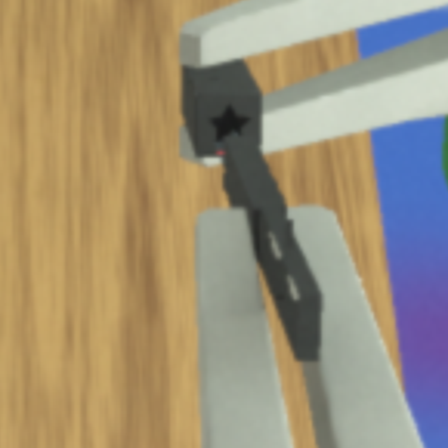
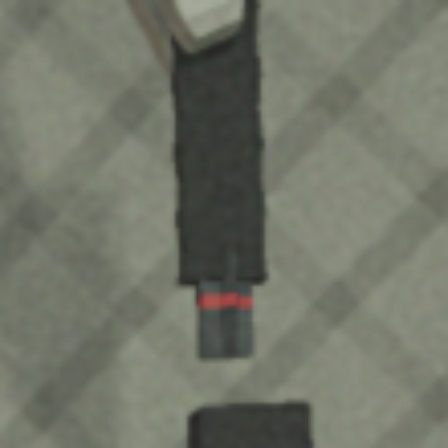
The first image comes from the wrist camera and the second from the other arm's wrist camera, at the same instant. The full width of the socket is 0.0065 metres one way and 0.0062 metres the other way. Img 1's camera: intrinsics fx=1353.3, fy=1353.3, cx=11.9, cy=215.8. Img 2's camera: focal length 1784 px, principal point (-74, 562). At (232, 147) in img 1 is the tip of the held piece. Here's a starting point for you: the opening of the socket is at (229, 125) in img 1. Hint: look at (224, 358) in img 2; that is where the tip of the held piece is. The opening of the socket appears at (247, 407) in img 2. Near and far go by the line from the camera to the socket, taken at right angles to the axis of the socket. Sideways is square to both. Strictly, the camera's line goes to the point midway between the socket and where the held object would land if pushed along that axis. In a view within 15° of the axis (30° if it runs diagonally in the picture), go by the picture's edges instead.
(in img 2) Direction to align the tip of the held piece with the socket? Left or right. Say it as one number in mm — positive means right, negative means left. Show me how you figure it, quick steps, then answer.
Tip at (224, 358), socket at (247, 407)
Gap along the axis ≈ 4.6 mm
Pushed straight in, it lands at (226, 408)
Its miss has a component of 21.1 px left
Scale that way ≈ 11.06 px/mm
Offset = 21.1 / 11.06 = 1.9 mm
So: 1.9
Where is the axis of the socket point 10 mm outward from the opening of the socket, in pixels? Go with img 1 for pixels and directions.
(238, 146)
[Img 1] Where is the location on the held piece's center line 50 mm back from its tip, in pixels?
(291, 287)
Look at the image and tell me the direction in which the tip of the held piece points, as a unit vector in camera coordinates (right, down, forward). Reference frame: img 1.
[0.02, -0.35, 0.94]
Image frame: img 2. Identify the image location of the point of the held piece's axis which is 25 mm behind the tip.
(216, 86)
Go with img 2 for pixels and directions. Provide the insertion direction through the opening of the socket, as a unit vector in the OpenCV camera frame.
[0.03, 1.00, 0.00]
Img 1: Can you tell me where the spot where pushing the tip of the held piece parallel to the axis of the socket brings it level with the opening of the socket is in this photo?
(228, 138)
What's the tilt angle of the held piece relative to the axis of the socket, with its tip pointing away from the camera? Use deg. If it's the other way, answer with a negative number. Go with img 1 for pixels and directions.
0
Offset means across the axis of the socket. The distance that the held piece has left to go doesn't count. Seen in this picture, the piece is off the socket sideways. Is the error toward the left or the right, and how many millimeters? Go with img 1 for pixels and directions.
Toward the left, 0.8 mm
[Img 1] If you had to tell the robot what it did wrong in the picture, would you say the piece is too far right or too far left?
I'd say it's too far left.
